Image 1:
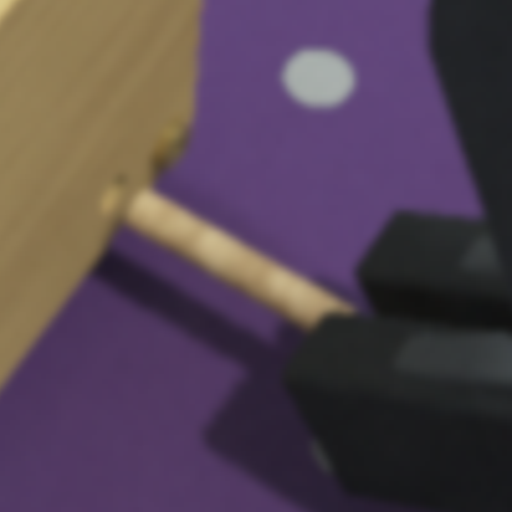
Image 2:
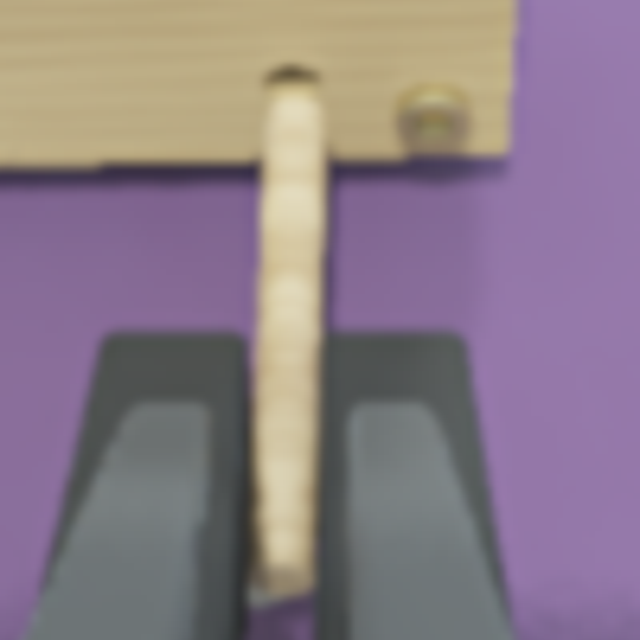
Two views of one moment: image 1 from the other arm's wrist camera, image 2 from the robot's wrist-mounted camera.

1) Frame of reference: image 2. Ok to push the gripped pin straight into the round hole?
Yes. It's lined up and straight, so push it straight in.
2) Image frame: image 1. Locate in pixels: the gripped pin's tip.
(137, 208)
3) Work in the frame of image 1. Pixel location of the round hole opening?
(113, 194)
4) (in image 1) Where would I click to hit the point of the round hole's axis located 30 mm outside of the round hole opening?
(381, 345)
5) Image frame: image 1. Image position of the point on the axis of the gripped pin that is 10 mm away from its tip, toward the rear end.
(224, 258)
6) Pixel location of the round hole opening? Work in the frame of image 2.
(292, 84)
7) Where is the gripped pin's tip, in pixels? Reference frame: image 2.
(295, 117)
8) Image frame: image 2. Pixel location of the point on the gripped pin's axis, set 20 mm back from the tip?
(288, 353)
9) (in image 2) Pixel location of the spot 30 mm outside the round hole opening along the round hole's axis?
(288, 447)
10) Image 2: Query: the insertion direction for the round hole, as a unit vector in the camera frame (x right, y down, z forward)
[0.00, -0.81, 0.59]
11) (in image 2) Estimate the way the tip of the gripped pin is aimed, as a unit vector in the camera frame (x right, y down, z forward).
[0.02, -0.80, 0.60]
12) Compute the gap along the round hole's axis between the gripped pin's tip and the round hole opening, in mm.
3
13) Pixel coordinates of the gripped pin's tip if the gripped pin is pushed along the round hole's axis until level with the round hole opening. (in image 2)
(296, 88)
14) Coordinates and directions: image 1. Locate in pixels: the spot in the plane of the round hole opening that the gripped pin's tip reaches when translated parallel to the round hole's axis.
(114, 194)
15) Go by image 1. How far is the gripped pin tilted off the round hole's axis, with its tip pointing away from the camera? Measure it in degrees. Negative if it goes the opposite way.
1
